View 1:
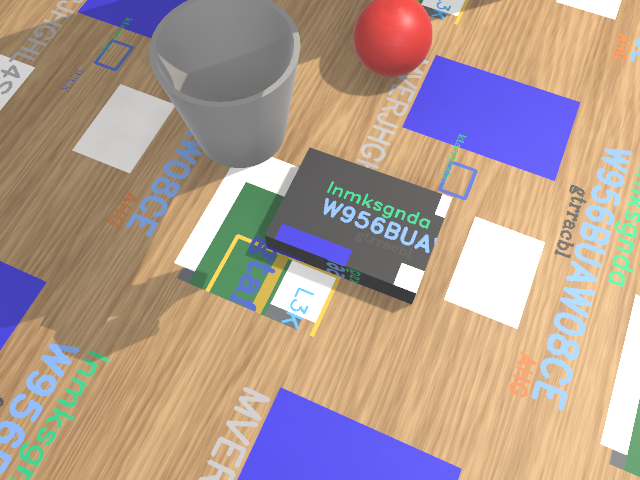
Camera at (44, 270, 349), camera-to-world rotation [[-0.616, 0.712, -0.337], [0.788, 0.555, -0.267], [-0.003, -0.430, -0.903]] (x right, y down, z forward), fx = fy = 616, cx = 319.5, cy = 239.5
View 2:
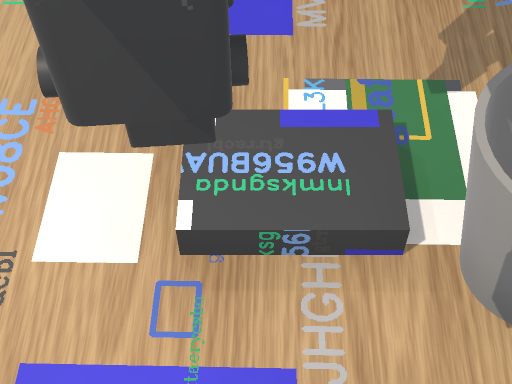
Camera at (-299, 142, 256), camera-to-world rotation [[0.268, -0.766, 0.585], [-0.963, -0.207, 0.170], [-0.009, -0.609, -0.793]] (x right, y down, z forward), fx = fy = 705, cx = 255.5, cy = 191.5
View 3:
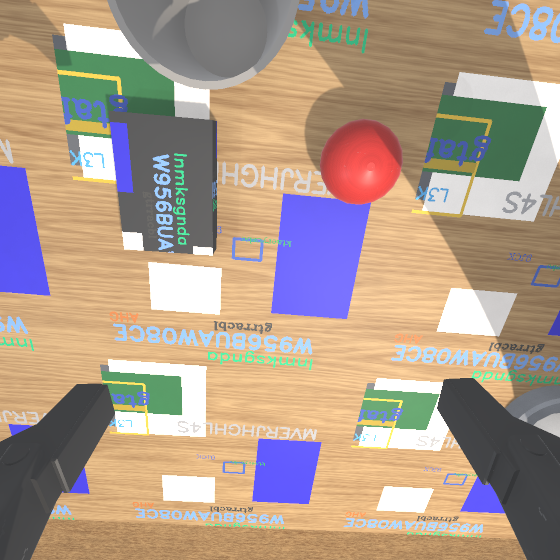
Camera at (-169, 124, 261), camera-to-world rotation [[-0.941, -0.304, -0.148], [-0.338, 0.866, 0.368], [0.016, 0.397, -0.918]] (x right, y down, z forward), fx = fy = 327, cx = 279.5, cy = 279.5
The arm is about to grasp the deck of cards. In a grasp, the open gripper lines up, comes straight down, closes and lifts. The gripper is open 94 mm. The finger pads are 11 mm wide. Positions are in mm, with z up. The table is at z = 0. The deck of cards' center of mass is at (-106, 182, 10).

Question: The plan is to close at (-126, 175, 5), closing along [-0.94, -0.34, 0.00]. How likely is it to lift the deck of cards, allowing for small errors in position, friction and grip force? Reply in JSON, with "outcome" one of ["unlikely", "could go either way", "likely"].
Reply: {"outcome": "unlikely"}
